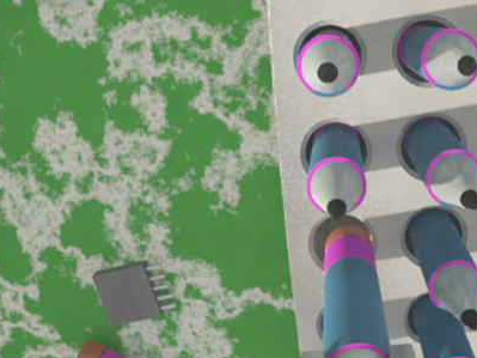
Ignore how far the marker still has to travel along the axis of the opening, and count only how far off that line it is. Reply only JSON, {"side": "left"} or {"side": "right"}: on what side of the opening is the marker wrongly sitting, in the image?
{"side": "right"}
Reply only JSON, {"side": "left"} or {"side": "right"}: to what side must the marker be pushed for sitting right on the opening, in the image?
{"side": "left"}
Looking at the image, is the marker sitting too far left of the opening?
No
